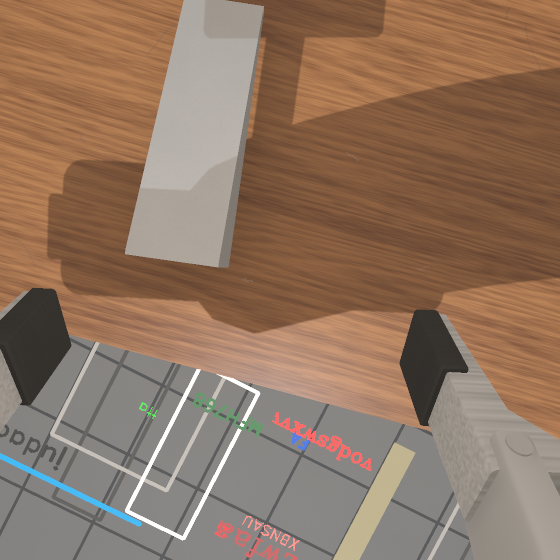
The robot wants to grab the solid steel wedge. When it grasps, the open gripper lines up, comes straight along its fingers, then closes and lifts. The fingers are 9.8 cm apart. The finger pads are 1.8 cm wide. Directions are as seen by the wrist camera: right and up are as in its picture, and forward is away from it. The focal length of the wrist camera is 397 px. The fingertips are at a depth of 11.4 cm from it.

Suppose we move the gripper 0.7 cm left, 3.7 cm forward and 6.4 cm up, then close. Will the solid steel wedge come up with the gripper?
Yes.

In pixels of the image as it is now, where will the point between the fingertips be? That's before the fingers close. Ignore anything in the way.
(230, 148)

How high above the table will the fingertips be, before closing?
1.1 cm

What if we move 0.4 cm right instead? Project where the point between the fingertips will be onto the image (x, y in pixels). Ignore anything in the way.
(251, 328)

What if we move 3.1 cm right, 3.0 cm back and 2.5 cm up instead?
(369, 228)

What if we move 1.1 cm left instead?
(199, 328)

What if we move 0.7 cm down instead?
(236, 351)

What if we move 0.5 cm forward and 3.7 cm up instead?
(238, 204)

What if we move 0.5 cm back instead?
(234, 330)
